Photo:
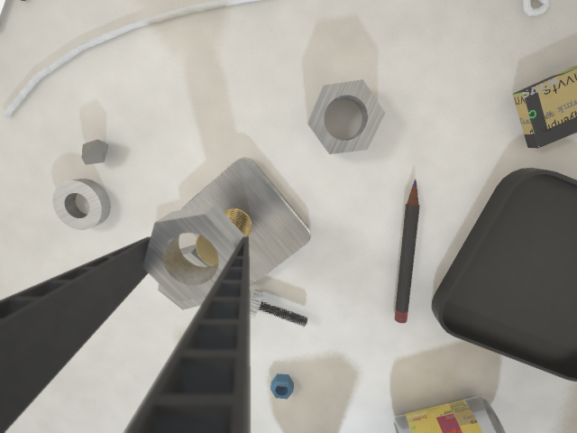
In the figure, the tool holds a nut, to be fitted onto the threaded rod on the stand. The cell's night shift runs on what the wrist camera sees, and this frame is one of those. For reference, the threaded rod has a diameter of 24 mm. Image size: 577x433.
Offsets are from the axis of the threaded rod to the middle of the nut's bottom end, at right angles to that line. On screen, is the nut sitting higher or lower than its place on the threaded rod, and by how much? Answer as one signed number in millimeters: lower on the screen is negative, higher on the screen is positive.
+6 mm
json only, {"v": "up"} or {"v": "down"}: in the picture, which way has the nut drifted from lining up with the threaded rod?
{"v": "up"}
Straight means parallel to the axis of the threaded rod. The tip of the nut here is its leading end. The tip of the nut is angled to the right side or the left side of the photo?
It is angled to the left side.
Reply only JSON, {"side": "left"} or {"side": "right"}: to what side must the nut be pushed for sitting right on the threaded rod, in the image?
{"side": "right"}
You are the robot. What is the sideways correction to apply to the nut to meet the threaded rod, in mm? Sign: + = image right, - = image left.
+3 mm
